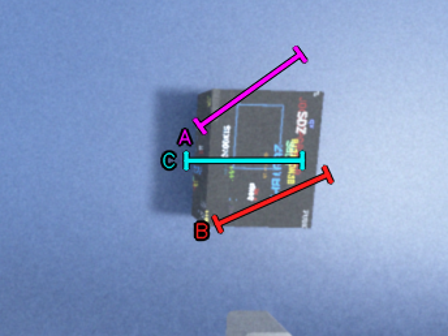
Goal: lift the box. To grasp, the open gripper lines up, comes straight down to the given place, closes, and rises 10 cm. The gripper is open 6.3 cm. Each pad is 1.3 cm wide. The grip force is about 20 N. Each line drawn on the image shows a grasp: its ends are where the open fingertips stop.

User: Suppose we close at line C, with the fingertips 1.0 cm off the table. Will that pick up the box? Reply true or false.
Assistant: true
